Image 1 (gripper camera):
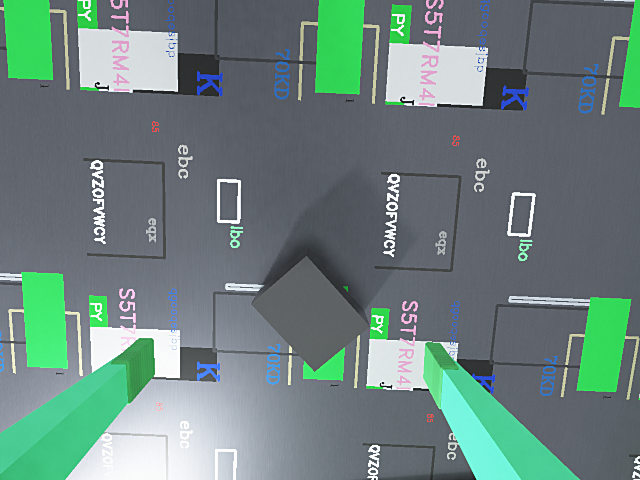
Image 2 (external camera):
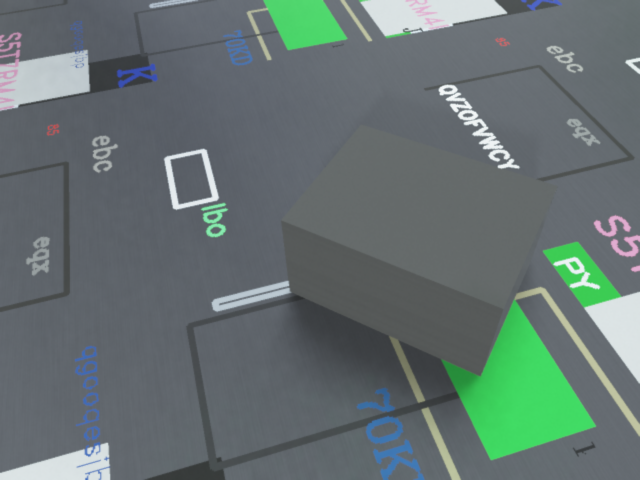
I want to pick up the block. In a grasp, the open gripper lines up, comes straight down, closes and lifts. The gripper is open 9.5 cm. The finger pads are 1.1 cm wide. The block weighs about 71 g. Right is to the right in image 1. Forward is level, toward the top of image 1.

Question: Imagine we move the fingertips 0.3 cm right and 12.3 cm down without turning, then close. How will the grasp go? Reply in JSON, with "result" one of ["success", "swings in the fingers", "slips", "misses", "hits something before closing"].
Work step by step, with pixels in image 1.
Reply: Open fingertips: (237, 275) and (380, 277)
Their height above the table: 0.6 cm
Way in: clear.
The fingers overlap it by 2.4 cm from their tips.
They meet a corner or a slope.
That's too steep for friction to hold.
Answer: {"result": "slips"}
